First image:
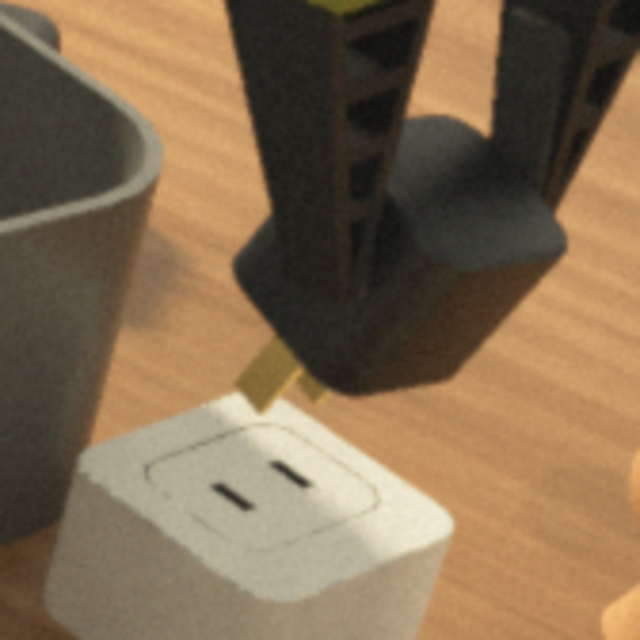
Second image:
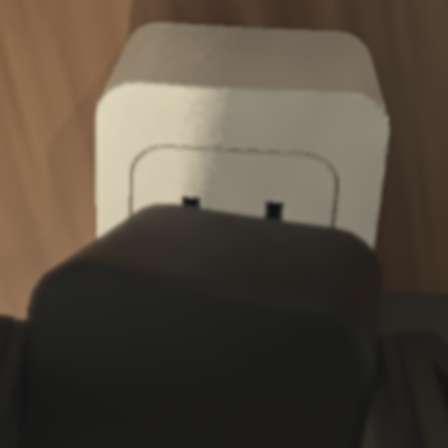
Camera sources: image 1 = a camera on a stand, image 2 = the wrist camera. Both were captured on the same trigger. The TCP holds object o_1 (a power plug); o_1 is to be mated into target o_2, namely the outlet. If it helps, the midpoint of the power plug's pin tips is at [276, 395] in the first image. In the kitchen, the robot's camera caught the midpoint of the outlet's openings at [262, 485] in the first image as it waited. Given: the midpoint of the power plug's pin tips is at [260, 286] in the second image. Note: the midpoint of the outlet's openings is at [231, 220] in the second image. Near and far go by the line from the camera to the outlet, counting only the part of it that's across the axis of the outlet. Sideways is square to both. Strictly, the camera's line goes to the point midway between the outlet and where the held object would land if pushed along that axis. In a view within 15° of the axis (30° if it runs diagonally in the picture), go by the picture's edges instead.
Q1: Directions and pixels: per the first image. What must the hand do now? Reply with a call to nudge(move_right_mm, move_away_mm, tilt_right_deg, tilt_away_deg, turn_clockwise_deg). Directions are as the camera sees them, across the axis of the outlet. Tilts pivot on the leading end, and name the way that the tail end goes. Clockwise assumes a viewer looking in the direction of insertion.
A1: nudge(1.7, 4.5, -20, 3, -2)

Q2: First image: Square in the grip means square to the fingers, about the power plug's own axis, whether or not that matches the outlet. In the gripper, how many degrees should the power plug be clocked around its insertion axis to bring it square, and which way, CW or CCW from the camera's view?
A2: 5° CCW

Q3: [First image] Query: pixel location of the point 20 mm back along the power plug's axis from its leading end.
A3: [355, 303]

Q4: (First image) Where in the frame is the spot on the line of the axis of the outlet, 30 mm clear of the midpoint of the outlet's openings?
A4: [311, 319]

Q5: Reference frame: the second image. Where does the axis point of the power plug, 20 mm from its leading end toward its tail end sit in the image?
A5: [233, 336]

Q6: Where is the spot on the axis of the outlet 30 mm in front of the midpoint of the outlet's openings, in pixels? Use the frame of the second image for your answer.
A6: [219, 341]

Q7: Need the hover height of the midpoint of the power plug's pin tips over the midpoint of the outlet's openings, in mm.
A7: 18.7 mm

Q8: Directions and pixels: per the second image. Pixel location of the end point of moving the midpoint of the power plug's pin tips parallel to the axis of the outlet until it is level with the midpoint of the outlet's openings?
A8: [262, 215]

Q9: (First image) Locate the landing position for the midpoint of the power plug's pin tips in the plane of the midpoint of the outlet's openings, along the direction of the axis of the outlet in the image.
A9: [246, 497]
